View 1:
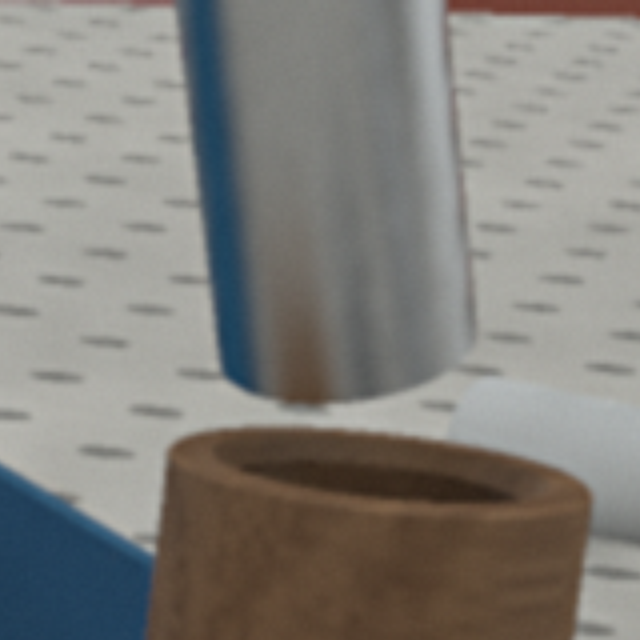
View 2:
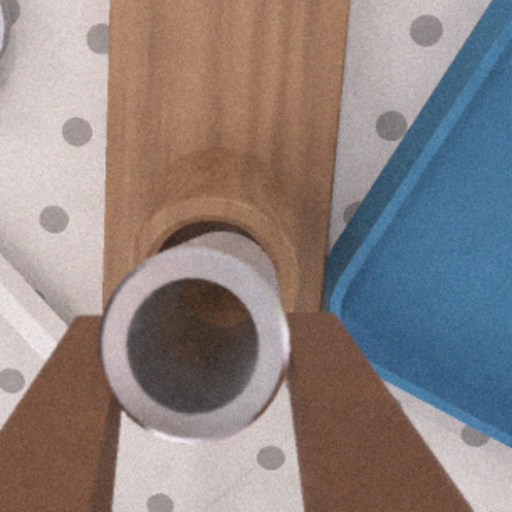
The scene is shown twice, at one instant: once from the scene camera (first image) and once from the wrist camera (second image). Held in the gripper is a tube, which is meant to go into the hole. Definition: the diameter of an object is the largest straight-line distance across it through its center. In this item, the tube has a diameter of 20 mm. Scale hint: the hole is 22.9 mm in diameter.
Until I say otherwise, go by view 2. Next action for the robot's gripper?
Tilt the tube's rear end 2 deg to the right and 21 deg away from the viewer, pivoting on its tip. Move the tube 2 mm to the left and 3 mm away from the viewer. Then push it straight in.

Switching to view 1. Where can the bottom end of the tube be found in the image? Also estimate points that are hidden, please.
[347, 345]

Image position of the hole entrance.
[380, 467]

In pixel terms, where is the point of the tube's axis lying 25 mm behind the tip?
[314, 42]

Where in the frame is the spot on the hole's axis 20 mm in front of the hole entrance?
[412, 210]

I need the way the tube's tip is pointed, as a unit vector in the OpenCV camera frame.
[0.16, 0.82, 0.55]

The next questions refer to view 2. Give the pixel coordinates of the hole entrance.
[211, 280]

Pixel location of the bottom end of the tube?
[221, 287]

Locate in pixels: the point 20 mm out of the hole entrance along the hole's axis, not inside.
[204, 331]

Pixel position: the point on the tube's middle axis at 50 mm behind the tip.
[204, 322]

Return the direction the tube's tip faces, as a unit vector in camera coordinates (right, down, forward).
[0.07, 0.11, 0.99]

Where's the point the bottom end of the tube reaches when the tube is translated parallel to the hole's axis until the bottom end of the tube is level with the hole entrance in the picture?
[223, 266]

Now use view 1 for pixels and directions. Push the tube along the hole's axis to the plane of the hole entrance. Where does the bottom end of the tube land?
[333, 465]

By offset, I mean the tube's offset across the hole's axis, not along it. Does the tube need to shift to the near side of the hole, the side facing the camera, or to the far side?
far

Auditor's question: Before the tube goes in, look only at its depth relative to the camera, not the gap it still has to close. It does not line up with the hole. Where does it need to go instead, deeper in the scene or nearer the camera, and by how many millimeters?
Deeper in the scene, 1 mm
